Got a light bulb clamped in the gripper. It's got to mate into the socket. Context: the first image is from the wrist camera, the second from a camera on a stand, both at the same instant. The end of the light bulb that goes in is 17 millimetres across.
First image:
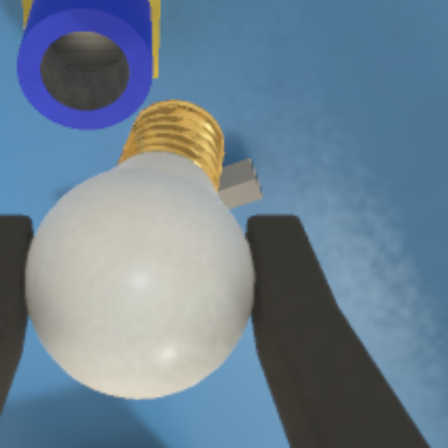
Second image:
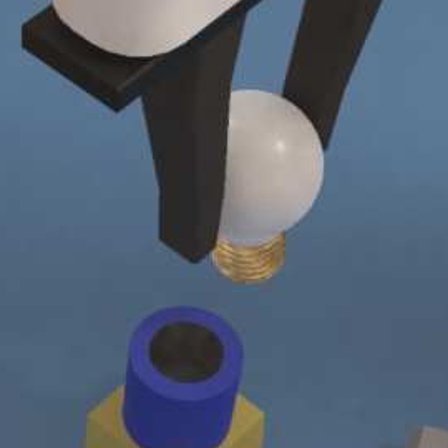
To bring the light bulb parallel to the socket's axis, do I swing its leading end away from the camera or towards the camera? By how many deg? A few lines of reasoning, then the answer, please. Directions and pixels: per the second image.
Leading end at [248, 253]
50 mm back along its center line: [248, 127]
If it were straight, that would be at [277, 101]
The difference has a component of 27.7 px towards the camera
At about 3.57 px/mm, that's 27.7 / 3.57 = 7.8 mm
Its rear end leans asin(7.8 / 50) = 9° that way, so its leading end points away from the camera
Final answer: towards, 9°
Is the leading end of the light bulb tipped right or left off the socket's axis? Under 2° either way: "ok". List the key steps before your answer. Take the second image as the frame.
Leading end at [248, 253]
50 mm back along its center line: [248, 127]
If it were straight, that would be at [277, 101]
The difference has a component of 24.2 px left
At about 4.93 px/mm, that's 24.2 / 4.93 = 4.9 mm
Its rear end leans asin(4.9 / 50) = 6° that way, so its leading end points right
Final answer: right
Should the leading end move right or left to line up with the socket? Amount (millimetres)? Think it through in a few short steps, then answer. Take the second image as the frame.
Leading end at [248, 253], socket at [186, 352]
Gap along the axis ≈ 22.3 mm
Pushed straight in, it lands at [237, 311]
Its miss has a component of 43.6 px right
Scale that way ≈ 4.26 px/mm
Offset = 43.6 / 4.26 = 10.2 mm
Final answer: left, 10.2 mm
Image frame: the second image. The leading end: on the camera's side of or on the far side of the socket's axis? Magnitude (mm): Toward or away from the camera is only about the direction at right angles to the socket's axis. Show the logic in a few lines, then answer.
The second image: leading end at [248, 253], socket at [186, 352]
The first image: leading end at [177, 139], socket at [85, 72]
Let g be the gap along the axis, d the offset away from the second image's camera, and s the offset to the right in the second image
s ≈ 10.3 mm
In the second image it looks 24.3 mm out along the axis: 0.58 g + 0.81 d - 0.02 s = 24.3
In the first image it looks 9.4 mm out along the axis: 0.47 g - 0.57 d + 0.67 s = 9.4
Solving: g = 22.5 mm, d = 14.2 mm
Final answer: far side, 14.2 mm
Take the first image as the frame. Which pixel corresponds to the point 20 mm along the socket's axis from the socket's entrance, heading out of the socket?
[78, 126]
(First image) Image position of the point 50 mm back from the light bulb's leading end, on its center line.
[119, 356]
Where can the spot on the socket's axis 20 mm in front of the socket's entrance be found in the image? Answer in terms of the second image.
[194, 300]
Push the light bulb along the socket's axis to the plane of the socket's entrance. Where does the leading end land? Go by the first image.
[173, 77]
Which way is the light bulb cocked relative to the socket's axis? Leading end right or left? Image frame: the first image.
right
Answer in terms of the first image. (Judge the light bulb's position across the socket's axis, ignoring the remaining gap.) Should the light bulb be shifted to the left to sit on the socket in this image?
Yes
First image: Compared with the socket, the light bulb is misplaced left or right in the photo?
Right
